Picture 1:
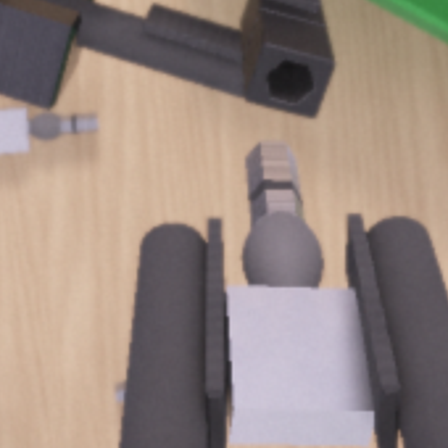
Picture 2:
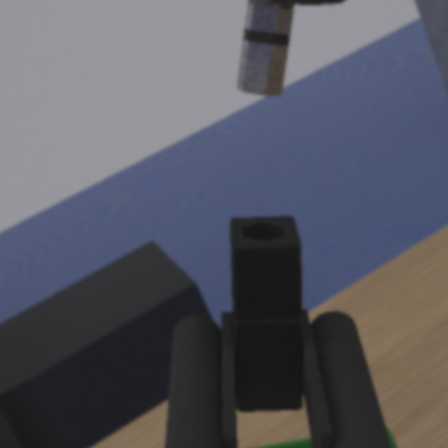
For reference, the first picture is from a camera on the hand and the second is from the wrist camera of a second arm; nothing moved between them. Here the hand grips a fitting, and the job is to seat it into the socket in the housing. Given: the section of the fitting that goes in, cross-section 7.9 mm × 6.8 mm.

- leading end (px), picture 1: (270, 157)
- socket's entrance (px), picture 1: (290, 82)
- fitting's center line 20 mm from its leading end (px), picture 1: (282, 260)
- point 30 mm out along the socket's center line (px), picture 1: (304, 180)
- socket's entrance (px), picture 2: (263, 230)
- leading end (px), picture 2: (258, 92)
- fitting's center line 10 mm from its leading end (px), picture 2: (267, 32)
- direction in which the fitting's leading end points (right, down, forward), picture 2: [-0.13, 0.98, 0.13]
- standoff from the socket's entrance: 26.9 mm
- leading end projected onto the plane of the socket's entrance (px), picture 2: (262, 242)
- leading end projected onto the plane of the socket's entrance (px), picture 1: (262, 72)

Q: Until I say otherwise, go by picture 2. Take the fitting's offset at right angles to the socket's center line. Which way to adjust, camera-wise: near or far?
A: Far.

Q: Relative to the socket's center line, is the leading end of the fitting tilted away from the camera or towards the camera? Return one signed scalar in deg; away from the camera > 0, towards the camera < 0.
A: -5

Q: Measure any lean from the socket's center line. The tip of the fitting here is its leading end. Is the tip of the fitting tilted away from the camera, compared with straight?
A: No

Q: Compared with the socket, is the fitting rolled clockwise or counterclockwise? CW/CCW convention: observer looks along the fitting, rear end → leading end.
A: counterclockwise

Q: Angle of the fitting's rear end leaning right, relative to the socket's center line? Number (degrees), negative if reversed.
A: 9

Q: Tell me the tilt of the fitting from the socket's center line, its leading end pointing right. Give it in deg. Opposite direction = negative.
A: -9
